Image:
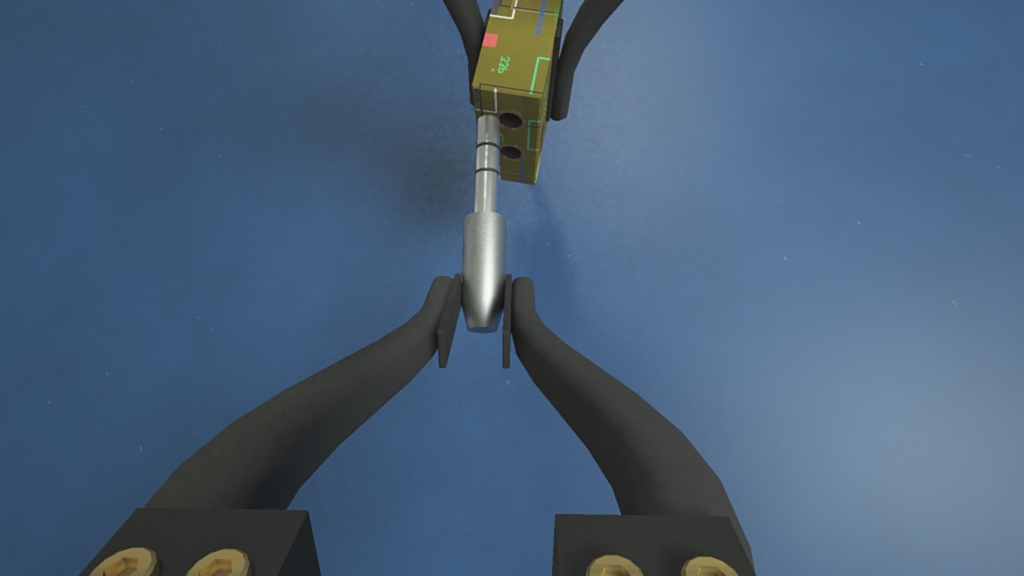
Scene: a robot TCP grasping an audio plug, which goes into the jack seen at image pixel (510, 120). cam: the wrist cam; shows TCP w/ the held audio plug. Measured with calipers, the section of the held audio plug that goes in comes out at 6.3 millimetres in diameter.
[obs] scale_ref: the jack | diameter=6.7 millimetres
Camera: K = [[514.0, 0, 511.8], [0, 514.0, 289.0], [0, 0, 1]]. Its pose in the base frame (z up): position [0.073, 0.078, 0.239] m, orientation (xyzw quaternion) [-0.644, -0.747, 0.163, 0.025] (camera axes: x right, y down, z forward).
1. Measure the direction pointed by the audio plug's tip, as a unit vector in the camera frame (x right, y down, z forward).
[0.01, -0.96, 0.29]

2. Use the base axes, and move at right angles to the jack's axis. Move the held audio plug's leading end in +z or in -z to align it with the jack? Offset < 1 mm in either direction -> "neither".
-z

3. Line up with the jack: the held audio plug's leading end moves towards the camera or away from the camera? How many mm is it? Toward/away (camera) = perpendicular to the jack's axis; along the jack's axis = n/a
Away, 3 mm

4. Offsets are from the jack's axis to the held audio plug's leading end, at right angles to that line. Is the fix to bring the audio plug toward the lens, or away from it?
Away from the lens, 3 mm.

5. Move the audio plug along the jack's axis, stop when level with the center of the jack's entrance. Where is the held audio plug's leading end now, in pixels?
[491, 109]

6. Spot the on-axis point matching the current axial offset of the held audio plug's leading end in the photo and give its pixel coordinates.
[508, 130]

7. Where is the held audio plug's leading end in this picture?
[488, 119]

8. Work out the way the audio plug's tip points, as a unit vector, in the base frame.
[-0.99, -0.16, -0.01]

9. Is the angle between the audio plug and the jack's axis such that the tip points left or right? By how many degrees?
Left, 9.9°

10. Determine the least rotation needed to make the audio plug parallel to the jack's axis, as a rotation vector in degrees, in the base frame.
[1, -3, -9]

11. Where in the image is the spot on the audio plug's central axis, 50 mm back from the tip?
[483, 296]

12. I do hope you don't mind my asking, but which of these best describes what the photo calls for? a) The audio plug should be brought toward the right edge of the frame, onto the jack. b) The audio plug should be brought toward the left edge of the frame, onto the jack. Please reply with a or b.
a

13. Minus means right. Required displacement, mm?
-6 mm

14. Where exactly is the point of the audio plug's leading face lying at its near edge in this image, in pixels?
[489, 114]

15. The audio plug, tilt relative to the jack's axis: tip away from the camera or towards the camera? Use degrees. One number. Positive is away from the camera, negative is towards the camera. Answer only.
-0.3
